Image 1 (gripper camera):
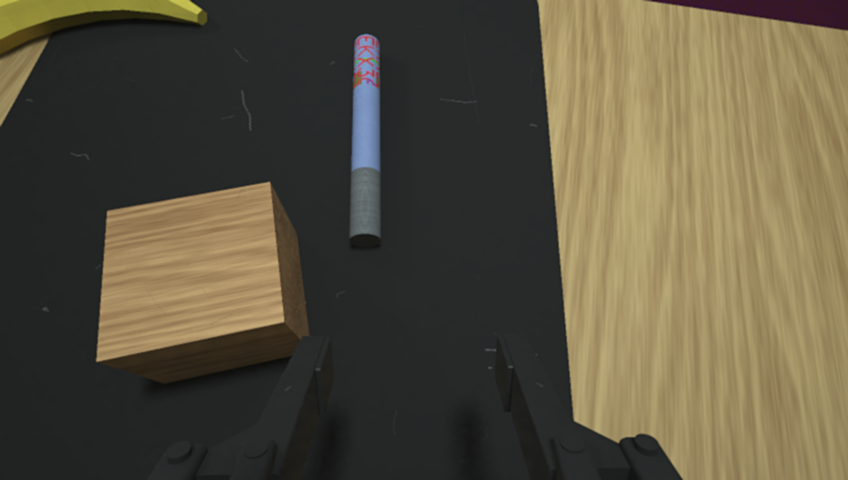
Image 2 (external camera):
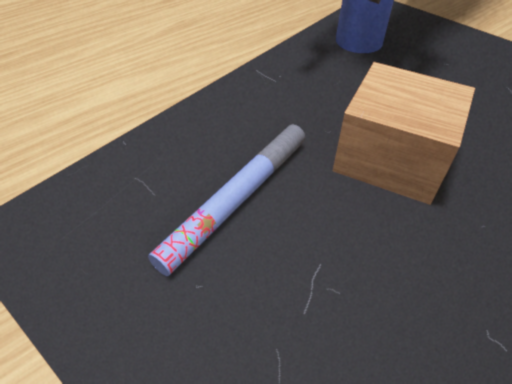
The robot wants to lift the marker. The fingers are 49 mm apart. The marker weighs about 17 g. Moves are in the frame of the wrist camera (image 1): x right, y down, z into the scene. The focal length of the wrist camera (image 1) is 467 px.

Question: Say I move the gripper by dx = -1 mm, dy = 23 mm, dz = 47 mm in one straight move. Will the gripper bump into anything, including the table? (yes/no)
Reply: no

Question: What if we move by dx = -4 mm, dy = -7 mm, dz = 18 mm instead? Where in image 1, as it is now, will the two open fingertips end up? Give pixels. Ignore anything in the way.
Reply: (330, 324) and (474, 322)

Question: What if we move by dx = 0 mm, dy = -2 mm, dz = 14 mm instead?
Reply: (340, 339) and (489, 337)

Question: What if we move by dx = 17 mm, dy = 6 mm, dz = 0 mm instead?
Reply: (388, 376) and (550, 374)
